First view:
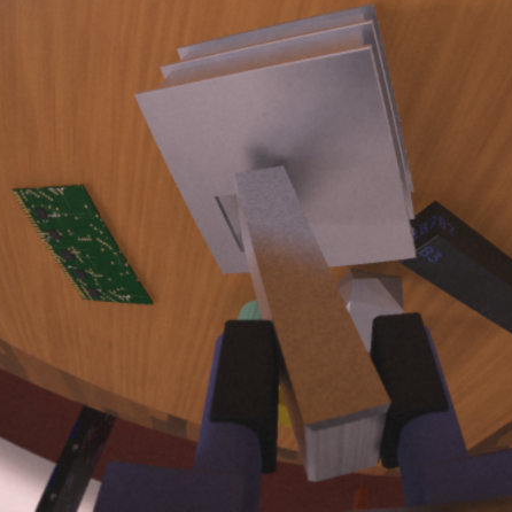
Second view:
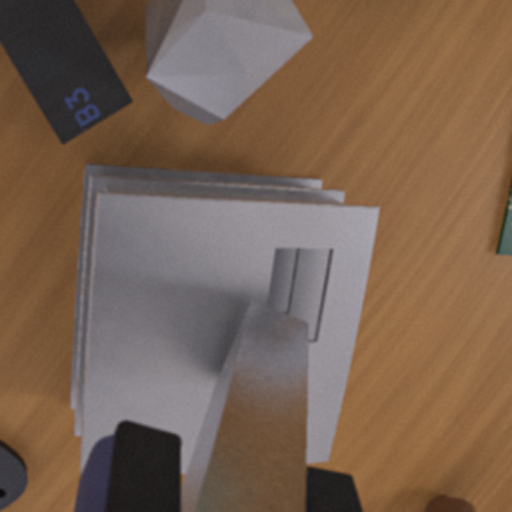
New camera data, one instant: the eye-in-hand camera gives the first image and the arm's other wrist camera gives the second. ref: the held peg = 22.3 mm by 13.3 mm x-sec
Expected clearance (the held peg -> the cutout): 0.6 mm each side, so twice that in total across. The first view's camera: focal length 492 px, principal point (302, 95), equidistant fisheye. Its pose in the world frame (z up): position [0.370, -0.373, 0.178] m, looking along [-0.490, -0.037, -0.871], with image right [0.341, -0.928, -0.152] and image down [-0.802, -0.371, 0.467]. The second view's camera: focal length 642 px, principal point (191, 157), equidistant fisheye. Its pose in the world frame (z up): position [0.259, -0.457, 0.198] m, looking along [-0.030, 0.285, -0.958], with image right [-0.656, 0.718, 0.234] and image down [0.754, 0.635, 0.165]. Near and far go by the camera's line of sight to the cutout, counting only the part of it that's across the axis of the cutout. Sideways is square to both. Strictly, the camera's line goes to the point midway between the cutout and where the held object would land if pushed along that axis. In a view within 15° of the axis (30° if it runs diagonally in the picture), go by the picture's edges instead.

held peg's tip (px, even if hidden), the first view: (261, 202)
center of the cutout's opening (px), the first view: (249, 223)
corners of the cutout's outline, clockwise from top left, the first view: (214, 196), (259, 191), (283, 249), (241, 252)
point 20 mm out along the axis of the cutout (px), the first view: (232, 272)
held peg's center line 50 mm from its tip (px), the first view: (307, 338)
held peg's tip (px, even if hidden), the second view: (261, 352)
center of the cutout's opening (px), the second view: (297, 297)
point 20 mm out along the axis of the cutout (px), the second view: (335, 332)
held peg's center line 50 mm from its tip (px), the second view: (236, 482)
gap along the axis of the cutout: 4.7 mm
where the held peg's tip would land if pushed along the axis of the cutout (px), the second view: (254, 343)
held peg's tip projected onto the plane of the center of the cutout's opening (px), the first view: (264, 191)
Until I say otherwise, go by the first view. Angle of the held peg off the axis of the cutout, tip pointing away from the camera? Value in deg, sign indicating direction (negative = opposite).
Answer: 13
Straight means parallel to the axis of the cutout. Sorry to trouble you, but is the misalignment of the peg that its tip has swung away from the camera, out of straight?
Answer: Yes
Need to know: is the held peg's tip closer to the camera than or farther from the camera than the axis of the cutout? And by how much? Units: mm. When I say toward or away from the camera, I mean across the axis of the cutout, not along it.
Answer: closer, 14.5 mm
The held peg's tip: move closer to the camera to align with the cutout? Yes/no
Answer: no
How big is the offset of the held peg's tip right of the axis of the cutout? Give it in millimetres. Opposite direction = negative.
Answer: 1.1
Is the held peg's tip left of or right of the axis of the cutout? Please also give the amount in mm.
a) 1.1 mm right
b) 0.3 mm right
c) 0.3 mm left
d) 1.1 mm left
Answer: a
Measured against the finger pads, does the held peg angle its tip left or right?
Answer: left
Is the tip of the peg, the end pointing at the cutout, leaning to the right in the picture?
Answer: No
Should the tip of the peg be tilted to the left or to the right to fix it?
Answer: The tip should be tilted to the right.
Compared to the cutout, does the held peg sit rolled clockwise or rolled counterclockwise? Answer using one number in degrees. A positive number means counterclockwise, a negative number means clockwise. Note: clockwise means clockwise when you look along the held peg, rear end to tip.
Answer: -14
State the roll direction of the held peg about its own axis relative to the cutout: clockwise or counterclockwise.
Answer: clockwise
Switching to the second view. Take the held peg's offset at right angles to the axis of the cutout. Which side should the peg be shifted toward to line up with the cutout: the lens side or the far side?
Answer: the lens side
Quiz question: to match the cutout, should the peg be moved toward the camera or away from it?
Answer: Toward it
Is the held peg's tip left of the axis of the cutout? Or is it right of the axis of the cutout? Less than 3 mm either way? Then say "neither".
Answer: left
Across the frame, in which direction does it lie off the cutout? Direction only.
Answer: left
